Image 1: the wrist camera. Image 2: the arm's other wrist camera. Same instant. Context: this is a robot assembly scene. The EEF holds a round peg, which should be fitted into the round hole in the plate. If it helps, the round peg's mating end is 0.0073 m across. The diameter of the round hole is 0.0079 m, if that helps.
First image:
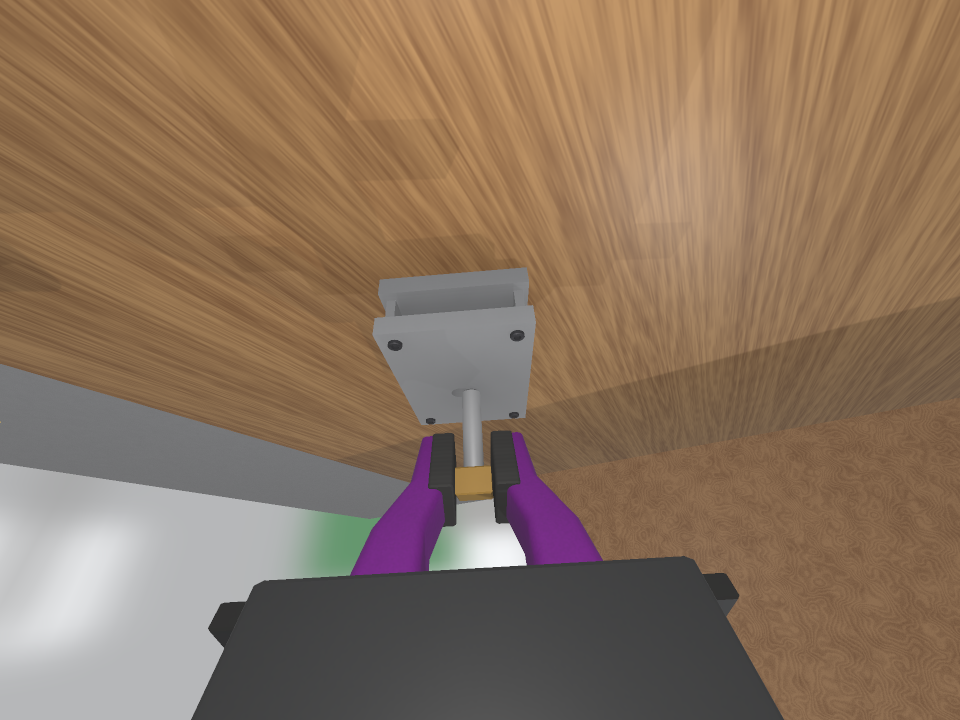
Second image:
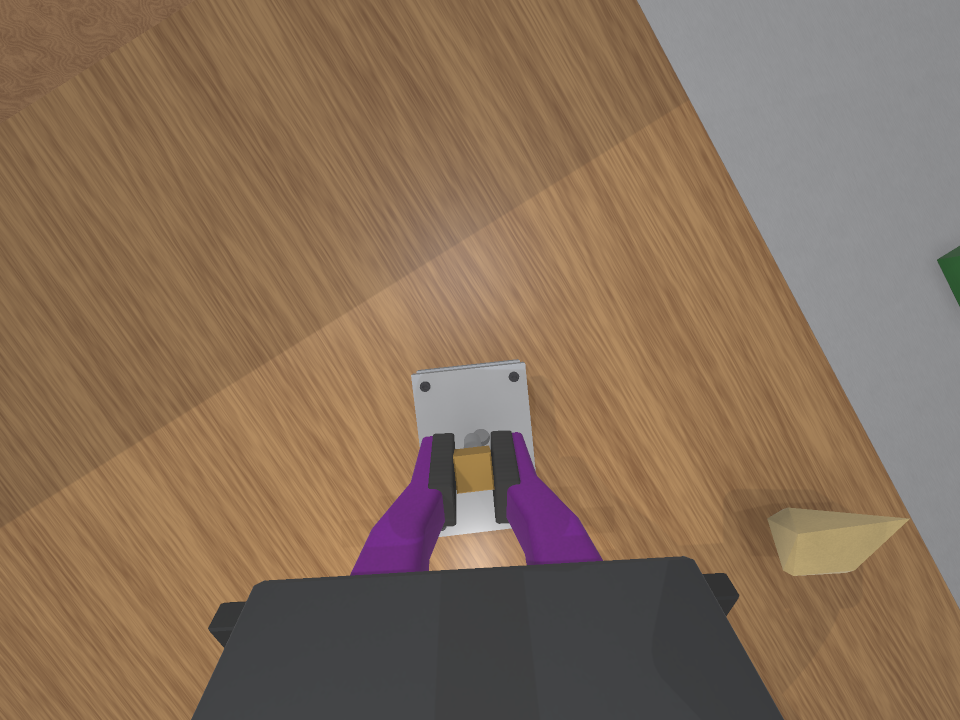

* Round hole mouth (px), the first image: [461, 392]
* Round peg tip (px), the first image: [470, 391]
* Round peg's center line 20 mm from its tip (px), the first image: [472, 440]
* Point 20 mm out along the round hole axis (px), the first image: [462, 440]
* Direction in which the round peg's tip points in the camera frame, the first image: [-0.05, -0.86, 0.51]
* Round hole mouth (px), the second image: [481, 437]
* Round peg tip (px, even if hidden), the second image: [472, 440]
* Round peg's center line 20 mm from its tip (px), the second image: [473, 454]
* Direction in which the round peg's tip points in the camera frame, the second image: [-0.03, -0.05, 1.00]
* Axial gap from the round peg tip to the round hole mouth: 0.0002 m
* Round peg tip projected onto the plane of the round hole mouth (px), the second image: [472, 440]
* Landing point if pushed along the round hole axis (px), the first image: [470, 391]
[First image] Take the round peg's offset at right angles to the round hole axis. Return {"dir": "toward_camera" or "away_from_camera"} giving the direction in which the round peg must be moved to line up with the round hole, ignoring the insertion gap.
{"dir": "away_from_camera"}
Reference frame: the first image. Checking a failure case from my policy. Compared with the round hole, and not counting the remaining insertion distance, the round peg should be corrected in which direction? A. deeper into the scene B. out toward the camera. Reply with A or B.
A
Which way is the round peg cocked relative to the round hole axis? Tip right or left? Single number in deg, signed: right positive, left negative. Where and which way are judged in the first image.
0
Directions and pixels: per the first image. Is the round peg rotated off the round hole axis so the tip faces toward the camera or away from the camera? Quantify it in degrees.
Toward, 1°
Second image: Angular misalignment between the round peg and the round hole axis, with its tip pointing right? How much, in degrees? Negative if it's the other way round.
0
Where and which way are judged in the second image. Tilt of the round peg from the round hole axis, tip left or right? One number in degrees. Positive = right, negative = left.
0
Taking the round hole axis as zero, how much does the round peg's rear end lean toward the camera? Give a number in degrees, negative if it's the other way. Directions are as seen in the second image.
1
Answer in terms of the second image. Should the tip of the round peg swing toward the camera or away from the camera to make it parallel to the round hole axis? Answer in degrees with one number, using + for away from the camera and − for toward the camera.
-1
